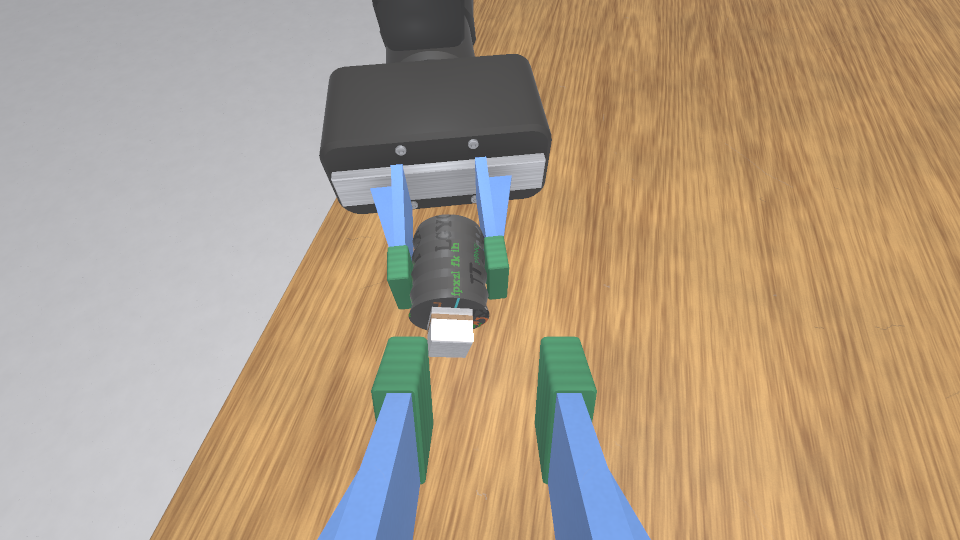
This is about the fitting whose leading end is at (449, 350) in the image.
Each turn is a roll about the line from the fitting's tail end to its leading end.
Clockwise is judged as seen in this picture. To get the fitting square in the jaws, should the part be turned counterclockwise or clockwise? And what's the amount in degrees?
12.6° counterclockwise
